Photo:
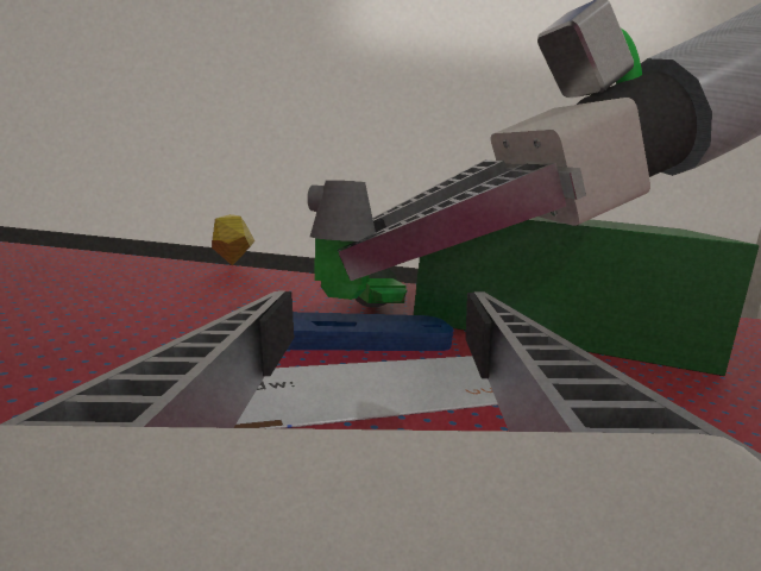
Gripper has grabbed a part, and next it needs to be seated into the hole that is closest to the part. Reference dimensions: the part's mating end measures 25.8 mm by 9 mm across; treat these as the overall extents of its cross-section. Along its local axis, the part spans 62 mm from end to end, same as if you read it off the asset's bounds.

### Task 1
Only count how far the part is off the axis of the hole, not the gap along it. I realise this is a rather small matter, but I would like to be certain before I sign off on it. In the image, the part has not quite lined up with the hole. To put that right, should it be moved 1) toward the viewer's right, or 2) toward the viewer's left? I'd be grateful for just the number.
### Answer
2

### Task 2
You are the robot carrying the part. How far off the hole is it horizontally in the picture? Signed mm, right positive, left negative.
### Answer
+2.2 mm

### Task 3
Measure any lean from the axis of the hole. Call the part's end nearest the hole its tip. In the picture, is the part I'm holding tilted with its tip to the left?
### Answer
No
